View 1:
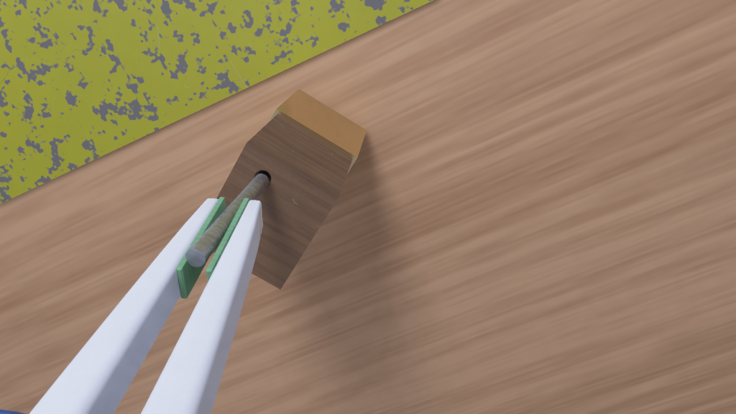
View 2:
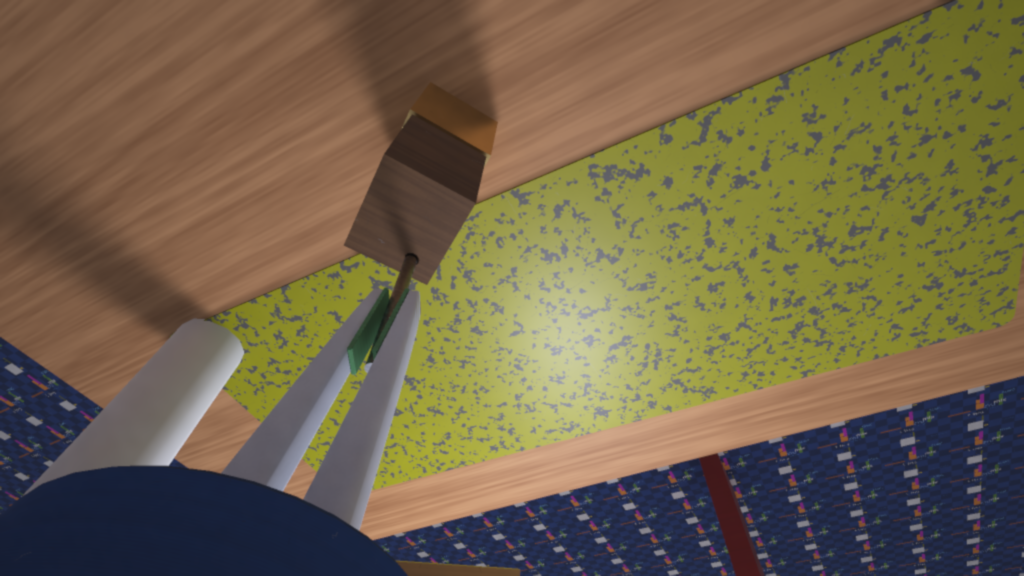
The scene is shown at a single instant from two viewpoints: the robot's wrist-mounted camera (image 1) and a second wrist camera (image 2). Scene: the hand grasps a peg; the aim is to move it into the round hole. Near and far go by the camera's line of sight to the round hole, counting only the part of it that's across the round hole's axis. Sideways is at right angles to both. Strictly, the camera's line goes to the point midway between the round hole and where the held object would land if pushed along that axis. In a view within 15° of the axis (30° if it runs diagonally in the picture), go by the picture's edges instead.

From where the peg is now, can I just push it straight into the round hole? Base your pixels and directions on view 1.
Yes. It's lined up and straight, so slide it straight in.
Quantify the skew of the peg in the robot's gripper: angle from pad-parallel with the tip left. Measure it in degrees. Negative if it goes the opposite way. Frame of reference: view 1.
-2
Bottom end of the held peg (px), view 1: (261, 180)
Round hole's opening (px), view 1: (262, 178)
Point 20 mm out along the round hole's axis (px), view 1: (248, 196)
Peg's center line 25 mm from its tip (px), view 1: (241, 204)
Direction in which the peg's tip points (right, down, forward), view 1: [0.10, -0.34, 0.93]
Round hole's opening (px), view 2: (411, 259)
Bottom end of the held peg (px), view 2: (410, 261)
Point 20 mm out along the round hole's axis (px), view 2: (401, 286)
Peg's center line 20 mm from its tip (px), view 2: (401, 288)
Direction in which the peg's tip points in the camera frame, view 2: [0.02, -0.58, 0.81]
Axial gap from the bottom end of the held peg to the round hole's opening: 1.8 mm
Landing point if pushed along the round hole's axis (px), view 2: (411, 258)
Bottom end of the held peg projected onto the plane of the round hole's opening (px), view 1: (263, 179)
